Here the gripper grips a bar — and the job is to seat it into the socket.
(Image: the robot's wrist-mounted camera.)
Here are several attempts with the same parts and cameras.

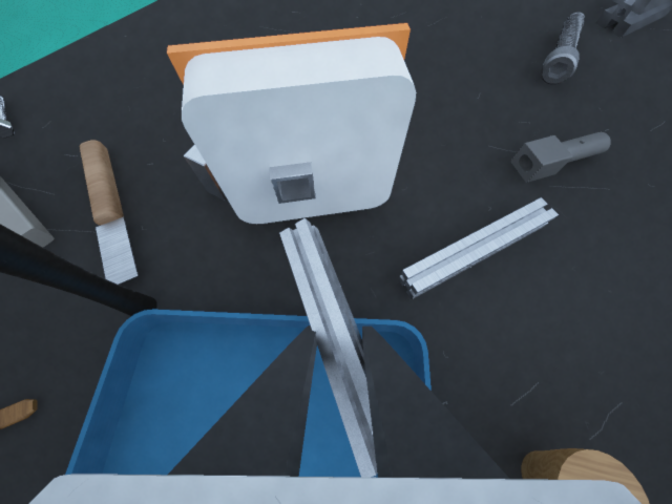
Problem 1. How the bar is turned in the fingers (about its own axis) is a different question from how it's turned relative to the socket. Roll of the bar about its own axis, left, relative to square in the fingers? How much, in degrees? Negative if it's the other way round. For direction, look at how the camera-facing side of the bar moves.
23
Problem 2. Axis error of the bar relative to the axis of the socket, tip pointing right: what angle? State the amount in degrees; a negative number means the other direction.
-11
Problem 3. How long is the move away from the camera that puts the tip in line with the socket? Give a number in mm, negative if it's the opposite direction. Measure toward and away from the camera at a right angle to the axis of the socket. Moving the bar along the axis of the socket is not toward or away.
-12
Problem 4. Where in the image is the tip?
(299, 230)
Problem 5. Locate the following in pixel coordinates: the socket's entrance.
(294, 189)
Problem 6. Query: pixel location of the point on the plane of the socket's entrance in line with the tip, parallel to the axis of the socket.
(296, 203)

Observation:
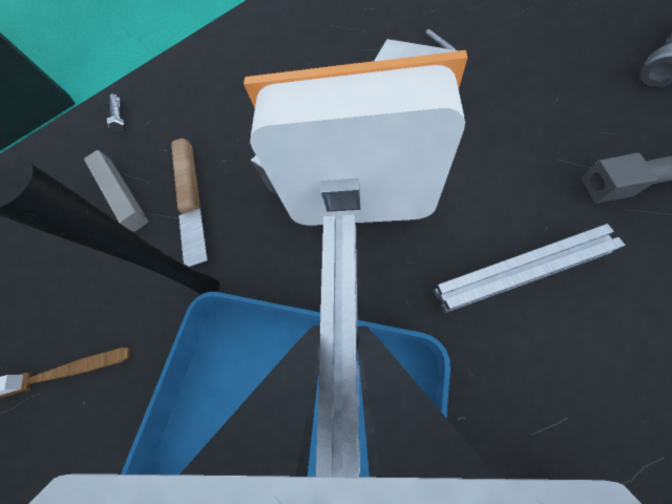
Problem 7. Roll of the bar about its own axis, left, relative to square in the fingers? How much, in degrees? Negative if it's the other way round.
7
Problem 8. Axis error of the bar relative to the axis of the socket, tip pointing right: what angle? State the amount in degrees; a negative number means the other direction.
0
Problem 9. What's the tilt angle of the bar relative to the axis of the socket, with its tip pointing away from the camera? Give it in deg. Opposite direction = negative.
0
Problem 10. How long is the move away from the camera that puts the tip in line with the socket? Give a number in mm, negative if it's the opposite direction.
4
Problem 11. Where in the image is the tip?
(340, 223)
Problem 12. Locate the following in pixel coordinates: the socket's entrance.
(341, 201)
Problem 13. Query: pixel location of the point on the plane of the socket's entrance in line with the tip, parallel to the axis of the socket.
(340, 197)

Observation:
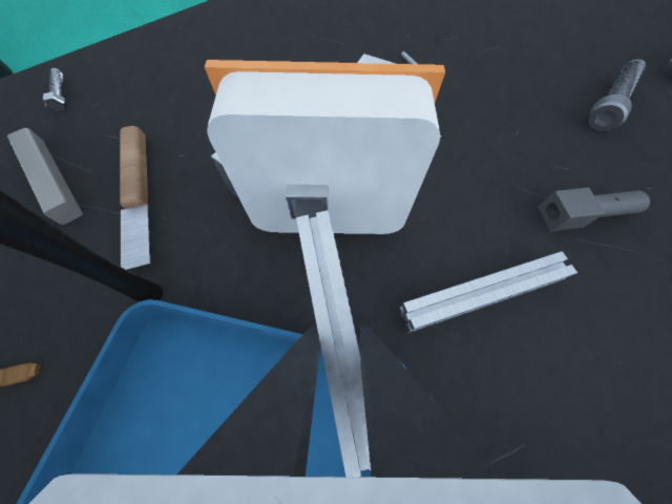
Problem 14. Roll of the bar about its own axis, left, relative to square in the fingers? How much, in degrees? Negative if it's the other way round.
4
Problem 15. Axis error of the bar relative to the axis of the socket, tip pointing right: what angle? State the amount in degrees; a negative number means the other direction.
-14
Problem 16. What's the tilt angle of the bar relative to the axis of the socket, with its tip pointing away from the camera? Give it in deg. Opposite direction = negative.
-9
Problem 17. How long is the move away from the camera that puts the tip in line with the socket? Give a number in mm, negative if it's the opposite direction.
3
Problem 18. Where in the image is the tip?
(314, 219)
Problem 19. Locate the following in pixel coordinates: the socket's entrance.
(308, 208)
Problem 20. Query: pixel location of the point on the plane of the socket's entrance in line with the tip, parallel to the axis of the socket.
(315, 205)

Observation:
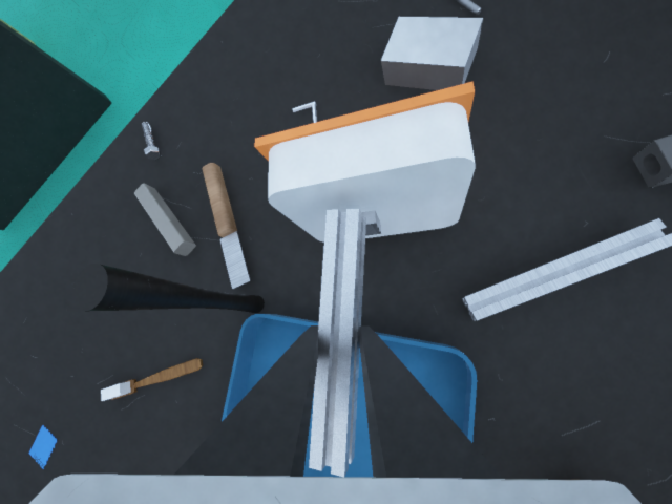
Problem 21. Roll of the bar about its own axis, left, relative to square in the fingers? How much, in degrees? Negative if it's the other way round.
18
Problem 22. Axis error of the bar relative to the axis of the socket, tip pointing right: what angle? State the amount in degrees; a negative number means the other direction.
7
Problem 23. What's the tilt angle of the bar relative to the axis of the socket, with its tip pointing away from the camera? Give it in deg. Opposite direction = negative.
-6
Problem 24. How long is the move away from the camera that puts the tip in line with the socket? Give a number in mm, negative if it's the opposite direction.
31
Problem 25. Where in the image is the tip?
(347, 214)
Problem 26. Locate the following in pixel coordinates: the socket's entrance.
(361, 231)
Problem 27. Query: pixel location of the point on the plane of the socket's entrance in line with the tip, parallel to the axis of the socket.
(347, 210)

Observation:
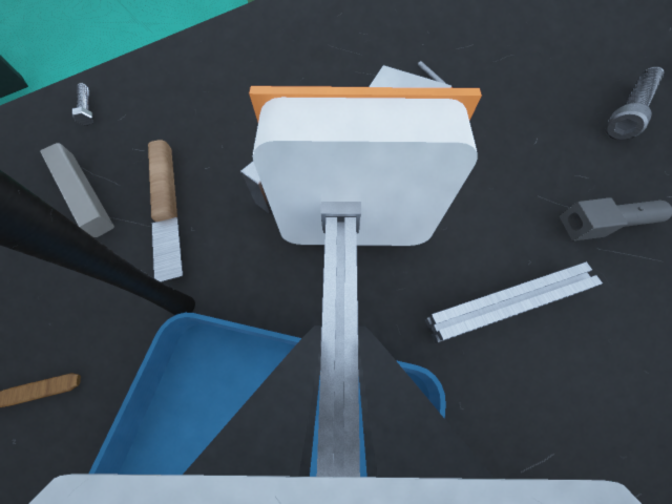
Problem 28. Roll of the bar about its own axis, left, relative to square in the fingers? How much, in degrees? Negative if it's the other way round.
0
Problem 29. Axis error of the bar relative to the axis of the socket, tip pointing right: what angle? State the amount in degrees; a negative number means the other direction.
0
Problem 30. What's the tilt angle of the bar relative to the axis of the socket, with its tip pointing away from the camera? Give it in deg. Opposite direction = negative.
0
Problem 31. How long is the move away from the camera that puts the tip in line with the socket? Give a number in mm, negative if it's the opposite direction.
0
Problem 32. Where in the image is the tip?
(340, 225)
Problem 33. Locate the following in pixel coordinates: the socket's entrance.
(340, 224)
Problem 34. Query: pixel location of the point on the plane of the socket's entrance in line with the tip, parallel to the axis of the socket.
(340, 224)
